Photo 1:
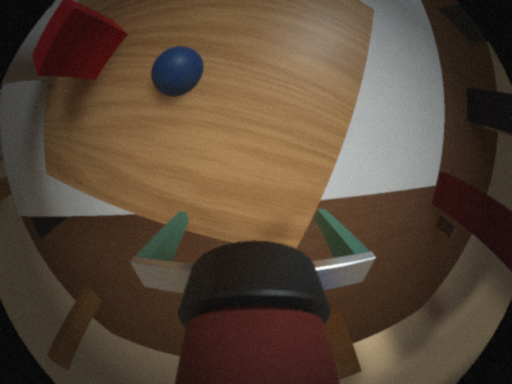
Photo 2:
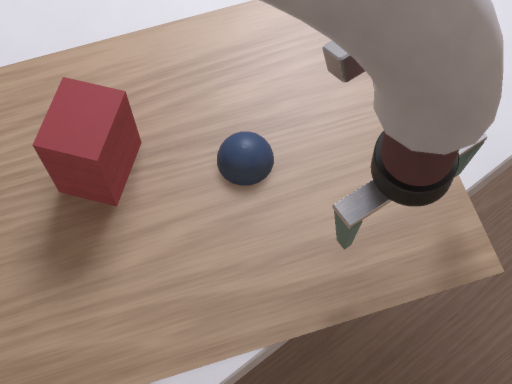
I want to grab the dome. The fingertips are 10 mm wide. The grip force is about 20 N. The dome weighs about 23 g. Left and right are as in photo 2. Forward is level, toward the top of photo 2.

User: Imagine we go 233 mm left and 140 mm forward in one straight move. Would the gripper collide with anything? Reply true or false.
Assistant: true
